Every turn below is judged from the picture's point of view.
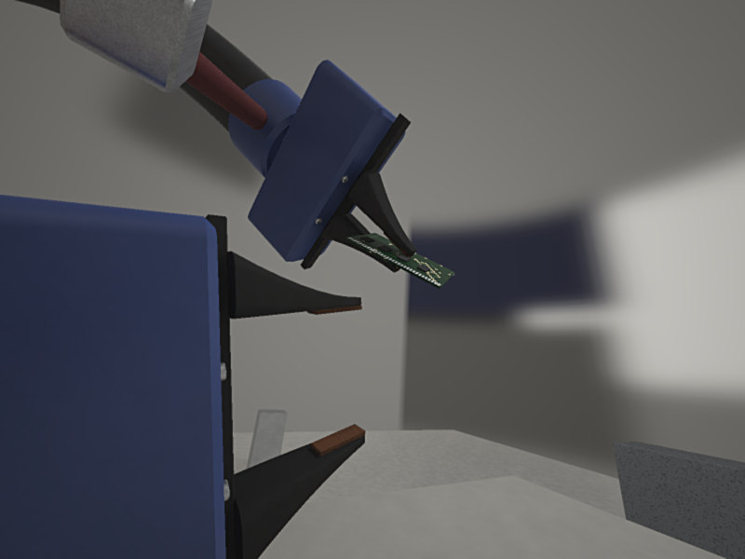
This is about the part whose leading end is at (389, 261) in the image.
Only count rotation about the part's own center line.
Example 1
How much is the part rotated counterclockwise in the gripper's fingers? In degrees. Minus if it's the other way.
+19
